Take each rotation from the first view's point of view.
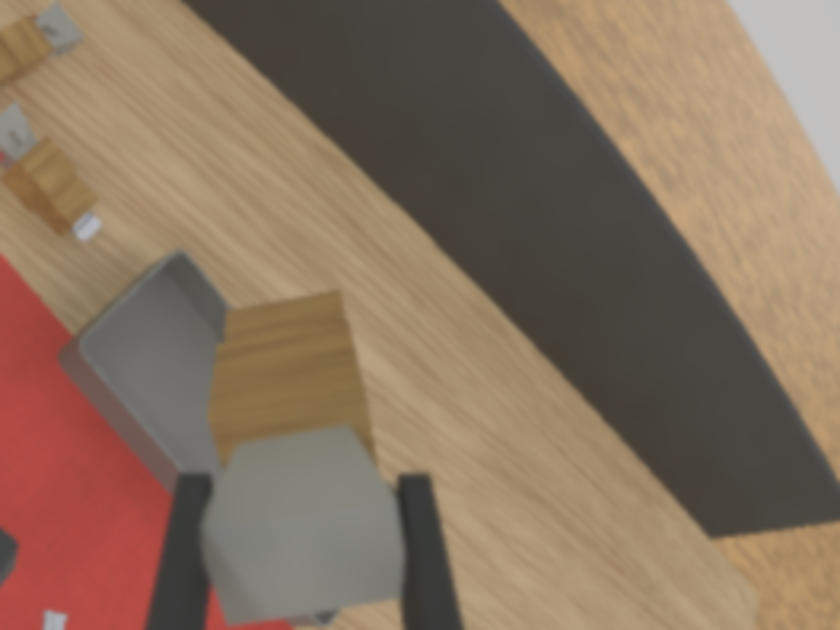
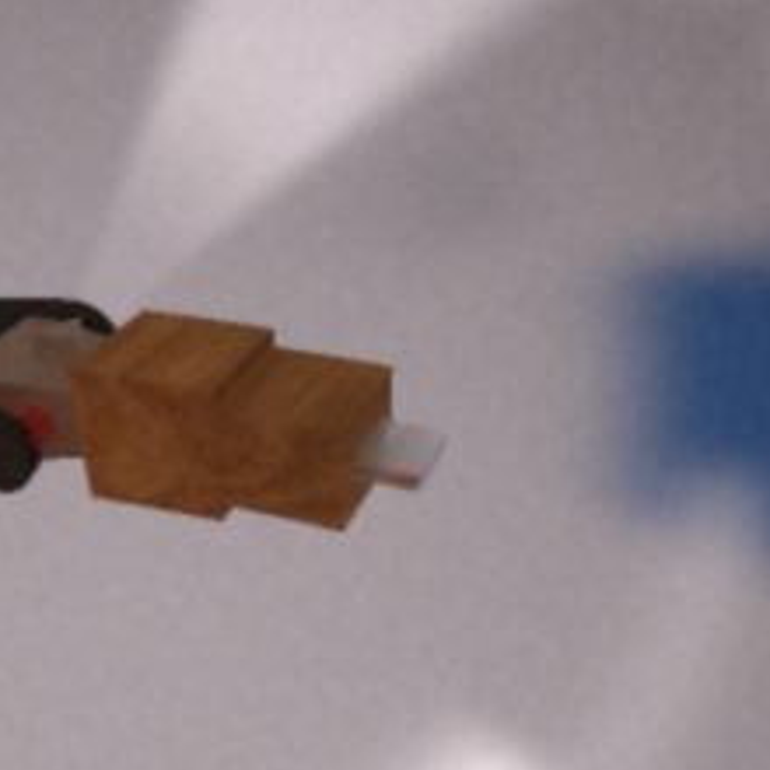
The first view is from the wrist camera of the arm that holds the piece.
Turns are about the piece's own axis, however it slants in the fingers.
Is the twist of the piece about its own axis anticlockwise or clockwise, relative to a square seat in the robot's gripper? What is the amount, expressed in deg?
Anticlockwise, 11 deg
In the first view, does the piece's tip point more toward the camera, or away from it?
Away
